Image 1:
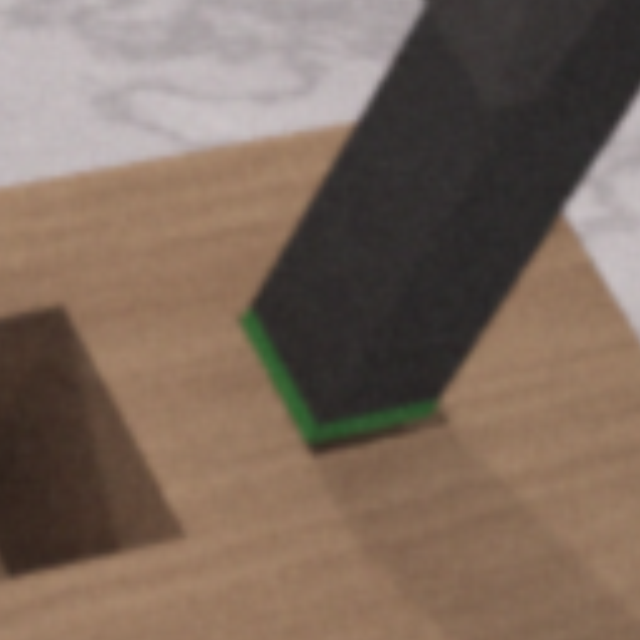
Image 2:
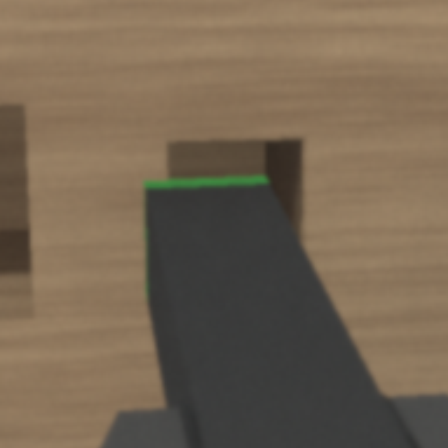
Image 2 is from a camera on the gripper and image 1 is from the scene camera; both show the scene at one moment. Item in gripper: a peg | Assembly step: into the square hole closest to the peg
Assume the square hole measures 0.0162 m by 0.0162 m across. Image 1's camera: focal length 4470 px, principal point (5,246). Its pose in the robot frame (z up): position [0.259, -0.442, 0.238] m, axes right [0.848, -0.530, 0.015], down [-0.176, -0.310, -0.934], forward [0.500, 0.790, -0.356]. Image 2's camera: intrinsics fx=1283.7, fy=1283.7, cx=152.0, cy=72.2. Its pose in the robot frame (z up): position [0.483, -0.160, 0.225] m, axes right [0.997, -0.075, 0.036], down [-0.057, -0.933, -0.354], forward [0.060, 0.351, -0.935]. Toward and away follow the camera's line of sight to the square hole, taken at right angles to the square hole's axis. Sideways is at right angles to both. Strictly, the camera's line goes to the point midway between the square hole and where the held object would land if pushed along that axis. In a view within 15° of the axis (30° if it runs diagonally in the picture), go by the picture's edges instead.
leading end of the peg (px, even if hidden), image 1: (331,374)
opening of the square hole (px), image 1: (346,370)
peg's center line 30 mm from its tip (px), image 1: (451,180)
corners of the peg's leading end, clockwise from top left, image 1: (245,332), (356,309), (417,416), (306,440)
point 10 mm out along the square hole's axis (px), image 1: (383,310)
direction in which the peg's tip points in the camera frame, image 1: [-0.31, 0.61, 0.73]
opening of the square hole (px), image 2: (237,206)
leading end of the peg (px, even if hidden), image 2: (204,234)
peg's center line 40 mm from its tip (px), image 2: (255,387)
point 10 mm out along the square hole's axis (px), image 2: (247,234)
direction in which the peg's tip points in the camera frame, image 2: [-0.08, -0.22, 0.97]
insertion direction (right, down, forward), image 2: [-0.06, -0.23, 0.97]
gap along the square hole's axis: 3.7 mm
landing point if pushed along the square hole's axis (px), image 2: (201,223)
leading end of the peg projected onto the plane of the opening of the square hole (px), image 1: (318,396)

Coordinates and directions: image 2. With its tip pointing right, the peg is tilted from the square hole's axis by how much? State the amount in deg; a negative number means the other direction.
-1

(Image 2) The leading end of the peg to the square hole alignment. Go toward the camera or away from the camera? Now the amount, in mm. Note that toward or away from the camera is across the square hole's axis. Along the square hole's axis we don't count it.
toward, 0.8 mm

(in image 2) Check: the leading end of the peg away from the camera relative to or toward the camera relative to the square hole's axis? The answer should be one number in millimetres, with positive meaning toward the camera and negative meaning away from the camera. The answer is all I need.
-0.8

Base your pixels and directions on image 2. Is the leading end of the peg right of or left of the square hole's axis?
left

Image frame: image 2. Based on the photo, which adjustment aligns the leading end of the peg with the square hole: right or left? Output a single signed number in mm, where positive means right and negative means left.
+4.8
